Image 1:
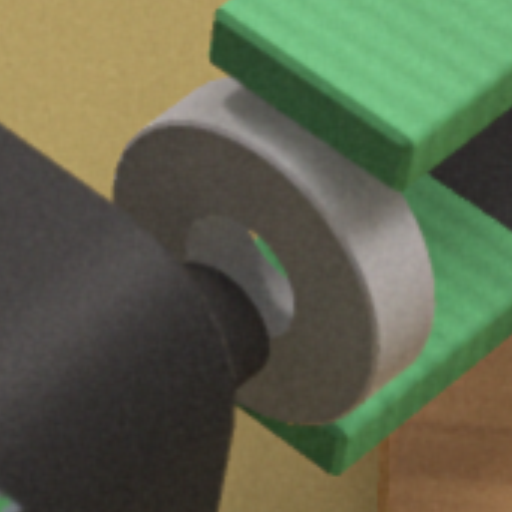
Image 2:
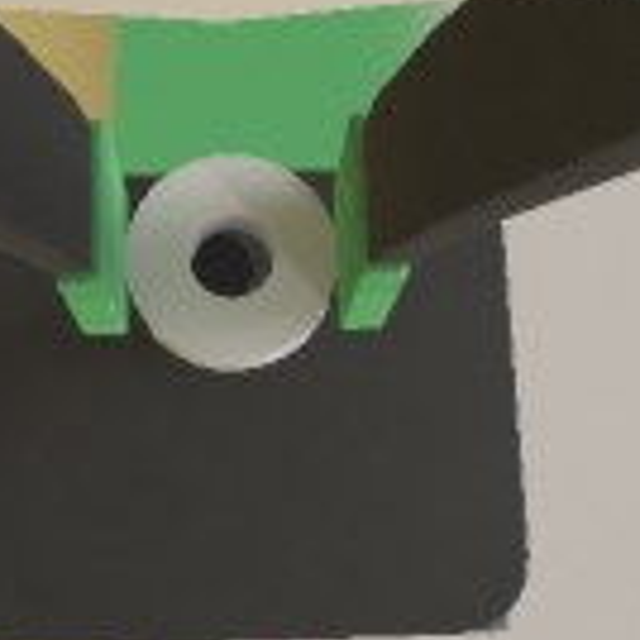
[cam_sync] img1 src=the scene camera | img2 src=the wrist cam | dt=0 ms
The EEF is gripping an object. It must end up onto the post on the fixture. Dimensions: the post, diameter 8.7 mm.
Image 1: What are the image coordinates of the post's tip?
(218, 319)
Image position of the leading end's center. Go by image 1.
(239, 277)
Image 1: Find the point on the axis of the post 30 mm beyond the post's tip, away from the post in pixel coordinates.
(507, 83)
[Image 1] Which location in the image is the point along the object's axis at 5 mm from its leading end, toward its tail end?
(290, 237)
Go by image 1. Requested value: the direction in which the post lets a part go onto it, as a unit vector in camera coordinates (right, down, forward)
[-0.71, 0.59, -0.37]
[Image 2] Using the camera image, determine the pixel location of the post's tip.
(214, 270)
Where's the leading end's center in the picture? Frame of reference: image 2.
(231, 269)
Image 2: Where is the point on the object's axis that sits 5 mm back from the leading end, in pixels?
(231, 257)
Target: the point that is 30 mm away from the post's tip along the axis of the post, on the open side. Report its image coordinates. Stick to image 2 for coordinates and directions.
(211, 195)
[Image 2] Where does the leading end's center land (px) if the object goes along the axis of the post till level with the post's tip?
(231, 273)
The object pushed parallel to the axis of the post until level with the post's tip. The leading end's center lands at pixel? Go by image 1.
(217, 295)
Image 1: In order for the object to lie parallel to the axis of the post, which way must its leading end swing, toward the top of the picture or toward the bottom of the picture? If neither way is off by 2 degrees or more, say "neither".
neither
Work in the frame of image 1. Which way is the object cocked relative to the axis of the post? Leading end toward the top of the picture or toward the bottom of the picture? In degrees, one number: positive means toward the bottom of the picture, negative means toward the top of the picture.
-1
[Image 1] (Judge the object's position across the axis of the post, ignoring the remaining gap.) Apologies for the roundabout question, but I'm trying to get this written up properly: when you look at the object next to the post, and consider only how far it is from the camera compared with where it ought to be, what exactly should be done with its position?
Move it farther from the camera
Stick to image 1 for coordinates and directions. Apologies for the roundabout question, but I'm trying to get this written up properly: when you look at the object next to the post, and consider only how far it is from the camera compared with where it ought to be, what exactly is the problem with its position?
It's too close to the camera
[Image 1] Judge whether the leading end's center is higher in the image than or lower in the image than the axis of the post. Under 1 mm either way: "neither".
Higher
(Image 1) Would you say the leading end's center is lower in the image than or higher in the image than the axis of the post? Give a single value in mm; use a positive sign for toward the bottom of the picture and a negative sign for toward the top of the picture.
-1.3
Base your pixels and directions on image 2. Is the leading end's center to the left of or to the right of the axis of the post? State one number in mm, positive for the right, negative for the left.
2.0
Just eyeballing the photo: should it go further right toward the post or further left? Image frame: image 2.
It should go further left.
